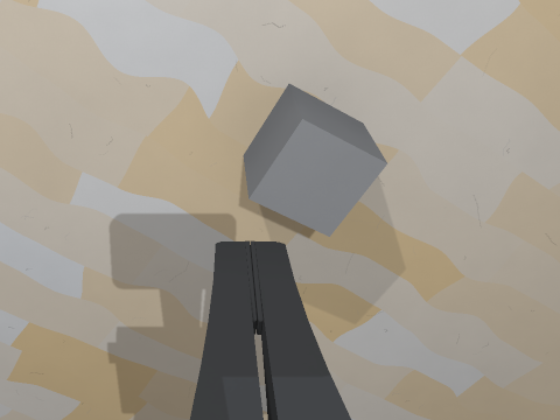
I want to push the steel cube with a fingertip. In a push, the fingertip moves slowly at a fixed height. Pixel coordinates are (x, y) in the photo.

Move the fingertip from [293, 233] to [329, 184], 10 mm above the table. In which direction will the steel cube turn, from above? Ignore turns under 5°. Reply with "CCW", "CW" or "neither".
CCW
